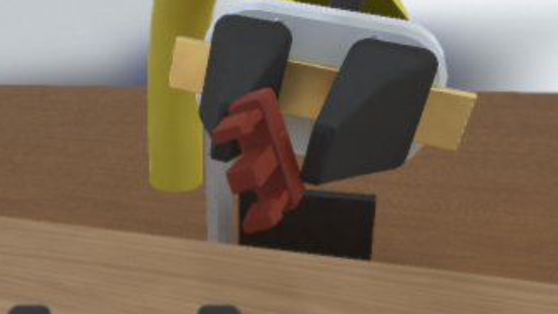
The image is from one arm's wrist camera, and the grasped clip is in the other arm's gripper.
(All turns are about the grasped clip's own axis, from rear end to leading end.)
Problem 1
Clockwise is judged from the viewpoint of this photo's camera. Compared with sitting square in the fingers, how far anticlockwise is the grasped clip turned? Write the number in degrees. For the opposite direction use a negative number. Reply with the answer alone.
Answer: 31

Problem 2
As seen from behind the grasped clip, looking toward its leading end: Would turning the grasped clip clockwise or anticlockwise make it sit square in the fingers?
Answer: Anticlockwise

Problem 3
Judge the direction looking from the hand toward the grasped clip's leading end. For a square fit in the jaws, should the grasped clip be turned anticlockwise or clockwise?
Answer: Anticlockwise
